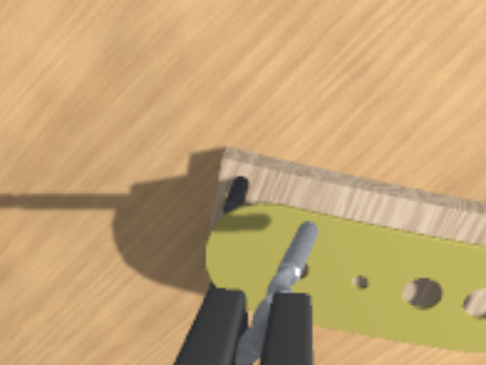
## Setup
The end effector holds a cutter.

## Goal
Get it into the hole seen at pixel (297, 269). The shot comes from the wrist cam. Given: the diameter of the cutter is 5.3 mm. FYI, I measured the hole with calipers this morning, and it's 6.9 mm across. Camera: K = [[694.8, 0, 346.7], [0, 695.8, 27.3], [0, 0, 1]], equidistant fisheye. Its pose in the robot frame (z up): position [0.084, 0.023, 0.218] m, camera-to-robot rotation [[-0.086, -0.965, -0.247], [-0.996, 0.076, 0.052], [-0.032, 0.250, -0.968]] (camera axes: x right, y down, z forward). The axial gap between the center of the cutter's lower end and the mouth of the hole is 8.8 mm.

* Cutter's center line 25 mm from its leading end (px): [292, 265]
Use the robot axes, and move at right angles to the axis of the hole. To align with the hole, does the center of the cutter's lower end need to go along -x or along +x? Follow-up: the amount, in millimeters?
18 mm -x
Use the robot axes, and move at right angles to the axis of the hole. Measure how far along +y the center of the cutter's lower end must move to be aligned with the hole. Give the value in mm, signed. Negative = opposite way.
6
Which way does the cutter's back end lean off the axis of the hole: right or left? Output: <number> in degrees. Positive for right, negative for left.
-6
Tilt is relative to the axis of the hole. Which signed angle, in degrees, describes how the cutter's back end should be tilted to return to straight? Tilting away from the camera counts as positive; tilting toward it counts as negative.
+12°
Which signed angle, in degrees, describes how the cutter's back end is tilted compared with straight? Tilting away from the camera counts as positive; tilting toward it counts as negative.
-12°
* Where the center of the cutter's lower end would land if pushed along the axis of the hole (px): [311, 213]
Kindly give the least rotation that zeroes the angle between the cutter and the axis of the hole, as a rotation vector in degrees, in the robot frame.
[3, -13, 0]
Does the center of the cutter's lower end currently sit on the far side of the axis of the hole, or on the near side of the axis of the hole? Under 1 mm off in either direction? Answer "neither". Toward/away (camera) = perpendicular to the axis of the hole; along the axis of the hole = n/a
Near side
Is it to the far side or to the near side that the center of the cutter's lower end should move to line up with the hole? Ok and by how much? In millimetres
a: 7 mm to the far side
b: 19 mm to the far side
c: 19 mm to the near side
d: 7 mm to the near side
b
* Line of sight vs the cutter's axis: 21°
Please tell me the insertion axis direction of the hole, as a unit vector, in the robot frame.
[0.00, 0.00, -1.00]
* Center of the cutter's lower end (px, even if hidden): [308, 230]
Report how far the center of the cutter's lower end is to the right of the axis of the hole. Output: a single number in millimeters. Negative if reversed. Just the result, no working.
1
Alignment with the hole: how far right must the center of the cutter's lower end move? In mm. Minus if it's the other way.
-1
